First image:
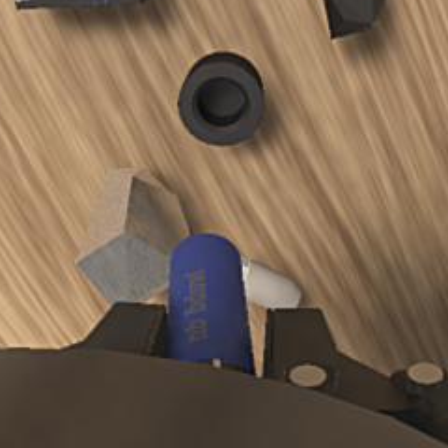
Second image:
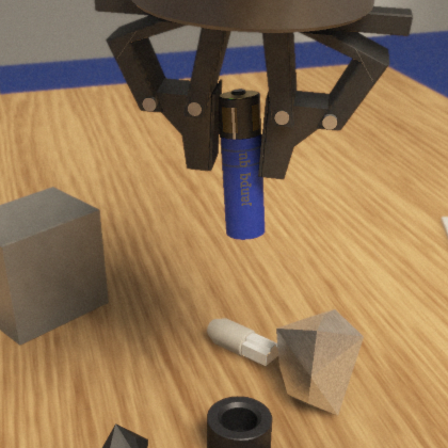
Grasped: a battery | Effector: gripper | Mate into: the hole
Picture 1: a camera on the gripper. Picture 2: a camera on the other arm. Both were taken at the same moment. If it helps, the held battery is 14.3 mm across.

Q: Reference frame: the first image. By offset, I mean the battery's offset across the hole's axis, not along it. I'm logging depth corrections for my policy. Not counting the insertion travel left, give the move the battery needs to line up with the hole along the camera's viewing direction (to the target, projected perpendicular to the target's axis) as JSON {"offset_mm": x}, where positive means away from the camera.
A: {"offset_mm": -10}
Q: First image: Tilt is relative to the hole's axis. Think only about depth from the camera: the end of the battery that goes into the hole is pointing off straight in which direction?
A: Toward the camera
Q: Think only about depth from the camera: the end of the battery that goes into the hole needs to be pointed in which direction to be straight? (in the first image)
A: Away from the camera
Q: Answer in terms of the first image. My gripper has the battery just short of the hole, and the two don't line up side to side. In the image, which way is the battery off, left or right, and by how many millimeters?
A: Right, 2 mm
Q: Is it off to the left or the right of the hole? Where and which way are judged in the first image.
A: right
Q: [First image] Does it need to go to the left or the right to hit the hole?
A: left
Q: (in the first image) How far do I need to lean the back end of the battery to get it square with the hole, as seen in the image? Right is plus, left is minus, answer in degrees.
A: -5°
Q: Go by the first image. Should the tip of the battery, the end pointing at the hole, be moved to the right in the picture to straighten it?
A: Yes
